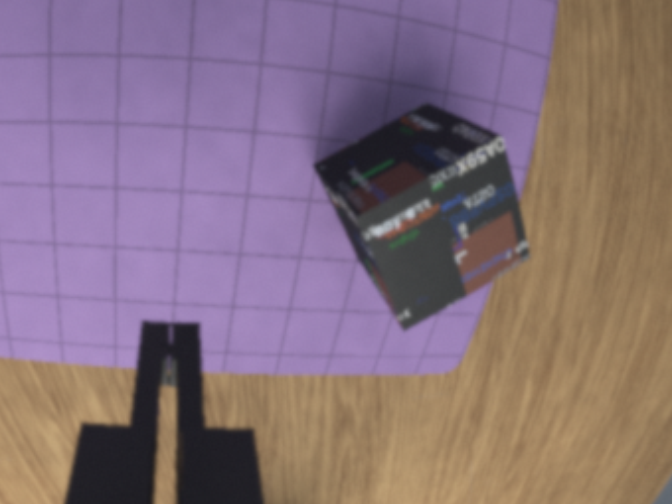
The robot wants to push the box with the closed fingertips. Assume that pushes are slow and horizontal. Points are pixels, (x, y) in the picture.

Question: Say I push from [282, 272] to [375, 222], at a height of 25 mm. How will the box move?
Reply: It slides along with almost no turn.
